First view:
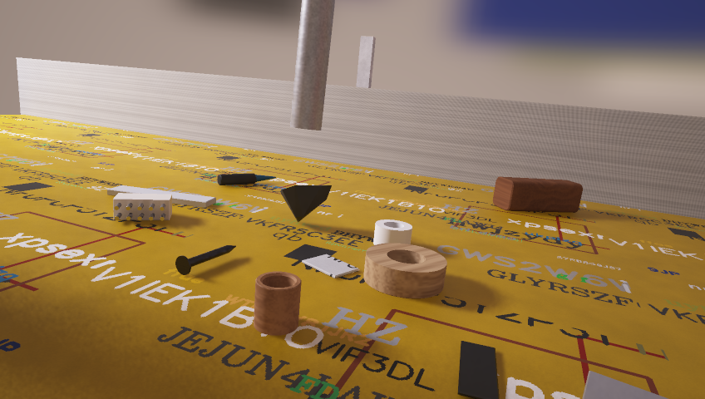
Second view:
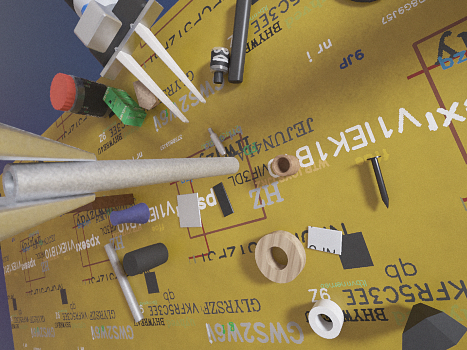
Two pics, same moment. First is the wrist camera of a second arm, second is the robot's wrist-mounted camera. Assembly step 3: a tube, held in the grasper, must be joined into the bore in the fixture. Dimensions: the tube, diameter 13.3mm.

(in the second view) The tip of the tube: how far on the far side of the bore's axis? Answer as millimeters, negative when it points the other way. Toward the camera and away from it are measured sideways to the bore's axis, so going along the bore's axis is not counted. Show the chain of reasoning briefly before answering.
The second view: tip at (231, 165), bore at (281, 165)
The first view: tip at (305, 128), bore at (278, 279)
Let g be the gap along the axis, d the offset away from the second view's camera, and s the offset downward in the second view
s ≈ 0.5 mm
In the second view it looks 37.9 mm out along the axis: 0.37 g + 0.93 d = 37.9
In the first view it looks 63.7 mm out along the axis: 0.91 g - 0.31 d + 0.26 s = 63.7
Solving: g = 73.7 mm, d = 11.4 mm
Answer: 11.4
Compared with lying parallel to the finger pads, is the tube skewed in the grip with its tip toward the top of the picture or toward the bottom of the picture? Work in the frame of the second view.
up
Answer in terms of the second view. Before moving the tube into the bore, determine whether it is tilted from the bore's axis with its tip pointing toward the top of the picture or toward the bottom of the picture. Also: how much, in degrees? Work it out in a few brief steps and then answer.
Tip at (231, 165)
50 mm back along its center line: (187, 169)
If it were straight, that would be at (187, 165)
The difference has a component of 3.8 px toward the bottom of the picture
At about 1.63 px/mm, that's 3.8 / 1.63 = 2.3 mm
Its rear end leans asin(2.3 / 50) = 3° that way, so its tip points toward the top of the picture
Answer: 3 degrees up
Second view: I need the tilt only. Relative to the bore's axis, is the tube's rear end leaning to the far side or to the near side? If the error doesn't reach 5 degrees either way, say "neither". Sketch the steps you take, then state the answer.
If it were straight, the tube would be seen about 33° from end-on
It's seen about 33° from end-on
Its rear end leans 33 - 33 = 0°
Answer: neither
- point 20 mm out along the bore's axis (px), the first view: (281, 240)
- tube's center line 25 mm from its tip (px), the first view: (311, 67)
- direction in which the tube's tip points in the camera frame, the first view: [-0.12, 0.97, 0.19]
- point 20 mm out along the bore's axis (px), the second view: (273, 165)
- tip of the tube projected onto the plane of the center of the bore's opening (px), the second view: (271, 165)
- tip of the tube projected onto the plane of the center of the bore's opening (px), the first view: (294, 287)
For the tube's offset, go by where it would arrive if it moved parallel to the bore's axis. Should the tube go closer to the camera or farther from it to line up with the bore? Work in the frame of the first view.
Farther
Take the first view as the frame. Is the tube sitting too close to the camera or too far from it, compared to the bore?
Too close
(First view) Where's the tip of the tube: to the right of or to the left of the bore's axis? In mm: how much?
7.7 mm right
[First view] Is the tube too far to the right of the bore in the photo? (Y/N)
Y
